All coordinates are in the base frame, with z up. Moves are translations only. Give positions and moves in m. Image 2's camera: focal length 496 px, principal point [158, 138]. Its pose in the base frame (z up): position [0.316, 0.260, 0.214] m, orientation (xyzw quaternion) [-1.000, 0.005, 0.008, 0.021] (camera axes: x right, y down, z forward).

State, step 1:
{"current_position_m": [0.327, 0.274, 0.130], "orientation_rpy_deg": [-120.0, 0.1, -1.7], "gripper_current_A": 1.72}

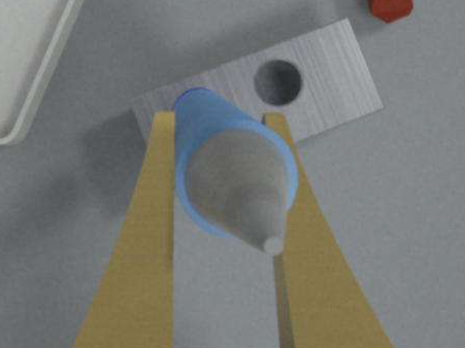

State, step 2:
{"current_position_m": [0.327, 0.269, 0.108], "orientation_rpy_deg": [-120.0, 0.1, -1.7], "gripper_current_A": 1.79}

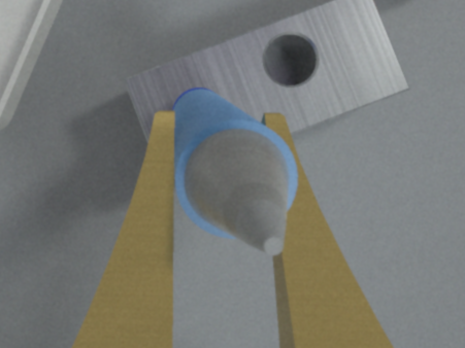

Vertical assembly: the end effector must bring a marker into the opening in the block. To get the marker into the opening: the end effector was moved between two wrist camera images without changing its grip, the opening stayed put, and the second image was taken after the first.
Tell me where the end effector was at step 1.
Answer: [0.327, 0.274, 0.130]

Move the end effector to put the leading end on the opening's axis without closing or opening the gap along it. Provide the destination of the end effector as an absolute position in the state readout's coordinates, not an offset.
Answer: [0.362, 0.289, 0.108]
